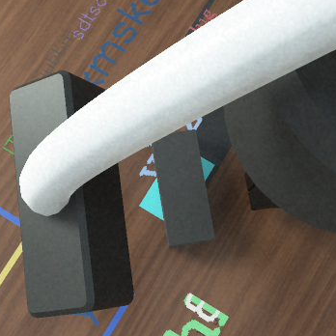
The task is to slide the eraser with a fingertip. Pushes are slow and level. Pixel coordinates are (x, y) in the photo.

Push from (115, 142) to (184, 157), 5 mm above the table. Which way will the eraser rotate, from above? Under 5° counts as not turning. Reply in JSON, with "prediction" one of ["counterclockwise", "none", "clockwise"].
{"prediction": "clockwise"}
